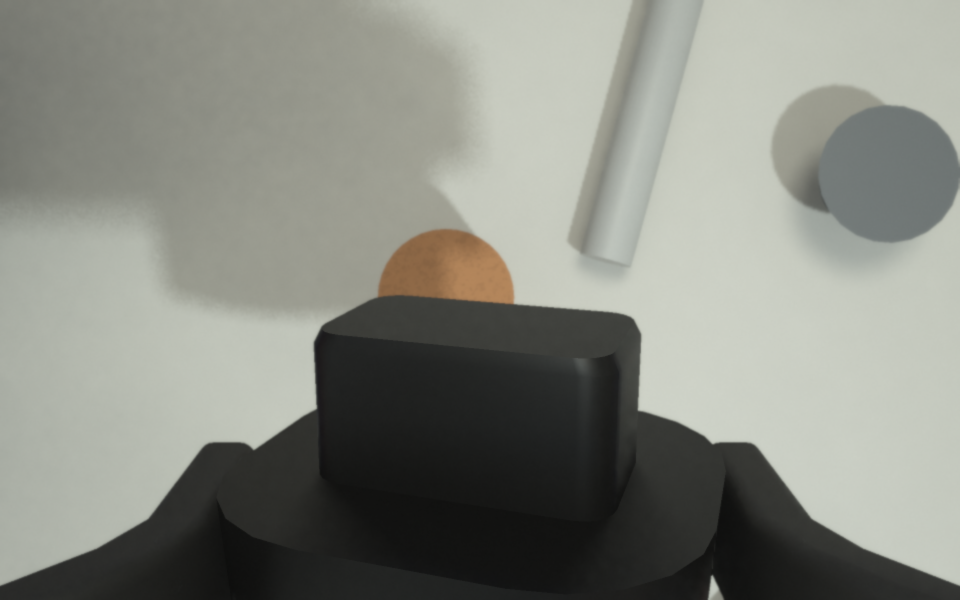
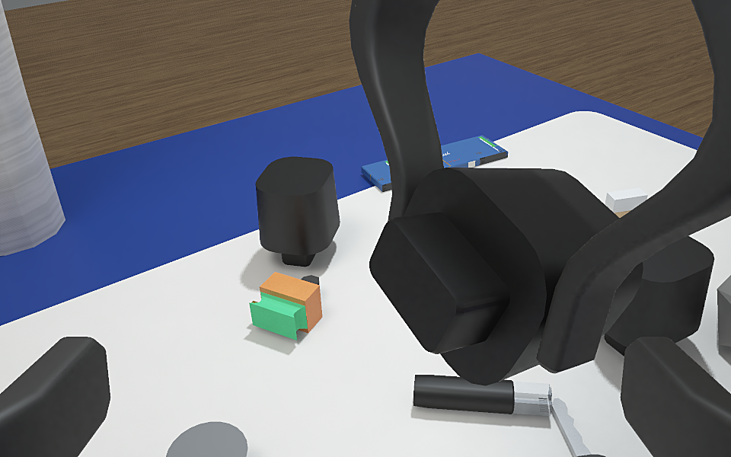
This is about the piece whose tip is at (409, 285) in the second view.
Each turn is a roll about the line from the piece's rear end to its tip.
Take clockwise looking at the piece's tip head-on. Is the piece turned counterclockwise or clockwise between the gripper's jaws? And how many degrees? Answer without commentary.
Clockwise, 19°
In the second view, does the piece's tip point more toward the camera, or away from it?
Toward
